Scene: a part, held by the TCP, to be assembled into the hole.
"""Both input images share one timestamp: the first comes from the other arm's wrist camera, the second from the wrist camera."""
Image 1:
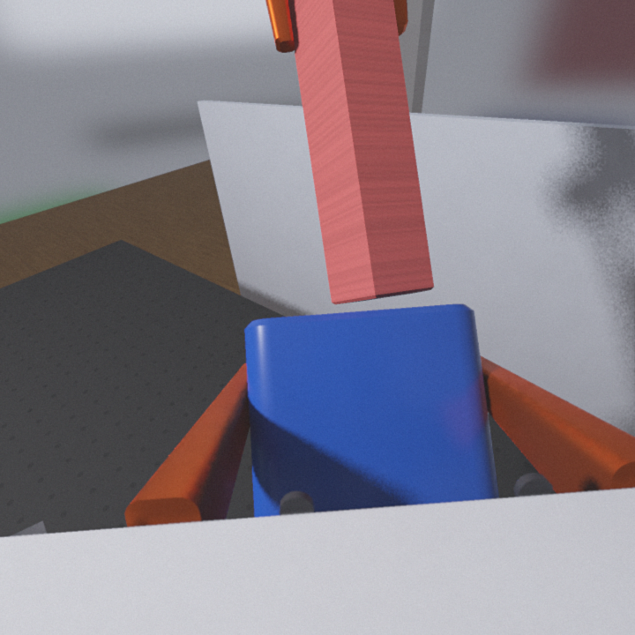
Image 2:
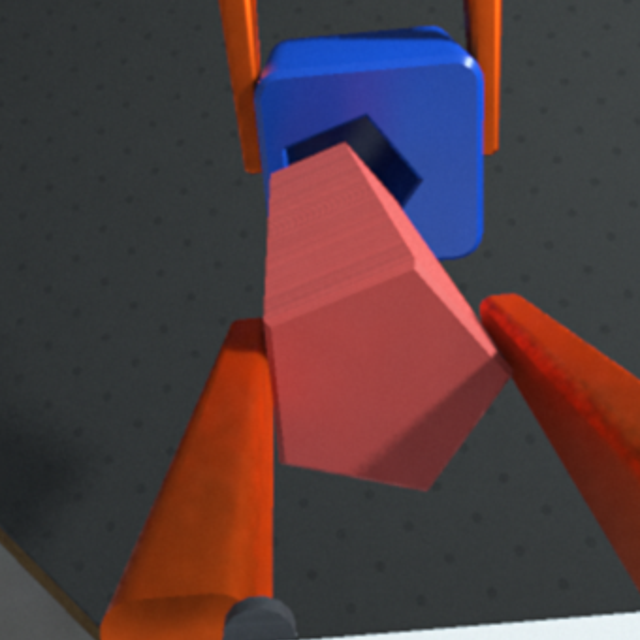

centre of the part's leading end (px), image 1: (383, 297)
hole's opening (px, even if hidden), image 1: (370, 322)
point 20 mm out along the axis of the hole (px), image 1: (365, 269)
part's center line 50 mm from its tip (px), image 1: (364, 167)
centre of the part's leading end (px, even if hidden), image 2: (328, 207)
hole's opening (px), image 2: (347, 185)
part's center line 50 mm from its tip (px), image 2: (342, 255)
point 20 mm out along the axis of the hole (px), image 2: (349, 209)
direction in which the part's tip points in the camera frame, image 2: [-0.01, -0.27, 0.96]
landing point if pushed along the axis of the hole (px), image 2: (328, 196)
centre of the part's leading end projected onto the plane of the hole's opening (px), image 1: (385, 321)

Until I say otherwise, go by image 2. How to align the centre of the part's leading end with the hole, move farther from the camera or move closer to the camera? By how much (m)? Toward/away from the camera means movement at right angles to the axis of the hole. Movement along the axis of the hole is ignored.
closer, 0.0031 m

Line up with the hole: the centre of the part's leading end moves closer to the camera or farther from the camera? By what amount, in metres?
closer, 0.0031 m

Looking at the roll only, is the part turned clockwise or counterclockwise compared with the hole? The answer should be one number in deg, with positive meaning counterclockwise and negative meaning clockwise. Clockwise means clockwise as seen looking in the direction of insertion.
0

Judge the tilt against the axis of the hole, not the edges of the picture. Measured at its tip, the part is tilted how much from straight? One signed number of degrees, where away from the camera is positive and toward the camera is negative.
+8°

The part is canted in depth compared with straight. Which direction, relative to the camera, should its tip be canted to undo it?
Toward the camera

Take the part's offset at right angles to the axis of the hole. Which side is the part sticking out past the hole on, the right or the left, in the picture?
left

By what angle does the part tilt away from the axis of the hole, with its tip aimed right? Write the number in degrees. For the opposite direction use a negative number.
-4

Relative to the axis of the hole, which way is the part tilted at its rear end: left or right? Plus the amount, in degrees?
right, 4°

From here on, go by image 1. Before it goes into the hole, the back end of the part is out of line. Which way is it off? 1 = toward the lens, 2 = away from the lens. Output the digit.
1

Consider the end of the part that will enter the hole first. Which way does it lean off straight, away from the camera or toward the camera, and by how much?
Away from the camera, 8°
